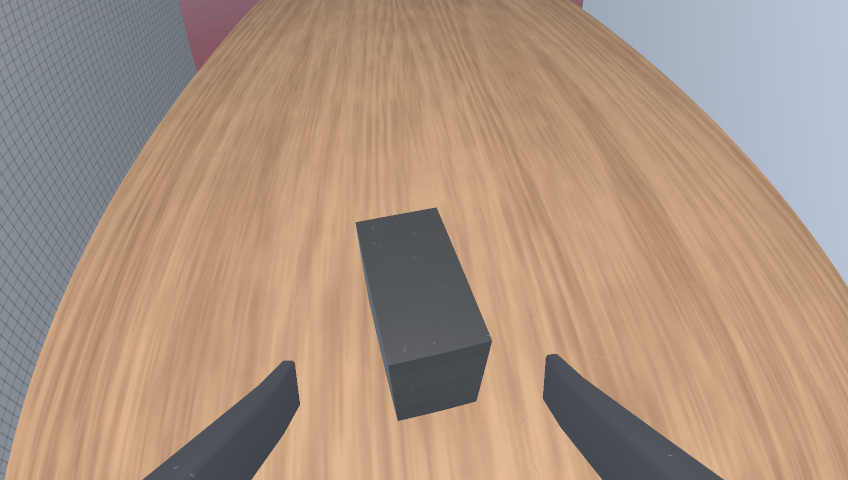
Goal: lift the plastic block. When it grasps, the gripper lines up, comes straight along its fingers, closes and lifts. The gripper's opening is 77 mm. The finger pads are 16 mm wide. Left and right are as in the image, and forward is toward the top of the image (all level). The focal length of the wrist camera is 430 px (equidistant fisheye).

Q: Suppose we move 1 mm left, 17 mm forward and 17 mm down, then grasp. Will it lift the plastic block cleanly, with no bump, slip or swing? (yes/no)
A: no

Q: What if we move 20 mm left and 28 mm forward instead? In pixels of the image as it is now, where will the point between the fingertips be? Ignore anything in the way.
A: (362, 310)

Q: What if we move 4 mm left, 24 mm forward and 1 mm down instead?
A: (408, 322)

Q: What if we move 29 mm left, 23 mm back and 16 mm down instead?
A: (329, 466)

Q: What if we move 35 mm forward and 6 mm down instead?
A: (421, 302)
